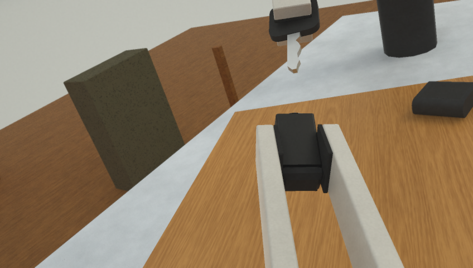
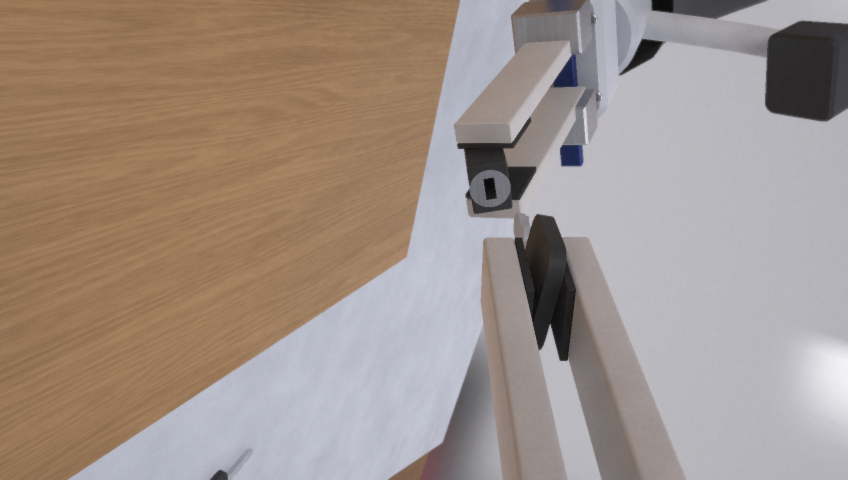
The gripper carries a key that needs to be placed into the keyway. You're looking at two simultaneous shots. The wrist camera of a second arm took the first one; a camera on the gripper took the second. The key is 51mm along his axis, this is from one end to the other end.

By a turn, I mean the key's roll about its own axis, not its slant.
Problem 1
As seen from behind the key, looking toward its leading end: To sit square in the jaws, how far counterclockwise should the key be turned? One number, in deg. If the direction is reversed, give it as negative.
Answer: 10

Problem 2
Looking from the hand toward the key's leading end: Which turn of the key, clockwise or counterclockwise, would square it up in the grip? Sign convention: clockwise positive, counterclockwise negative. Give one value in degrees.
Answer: -10

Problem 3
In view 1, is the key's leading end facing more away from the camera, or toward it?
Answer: Toward

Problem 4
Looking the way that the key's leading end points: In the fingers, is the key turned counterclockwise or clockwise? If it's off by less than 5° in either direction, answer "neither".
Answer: Clockwise

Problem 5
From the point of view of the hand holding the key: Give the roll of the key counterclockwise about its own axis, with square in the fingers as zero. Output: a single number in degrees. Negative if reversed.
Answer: -10

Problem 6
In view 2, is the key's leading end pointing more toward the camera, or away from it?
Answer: Away
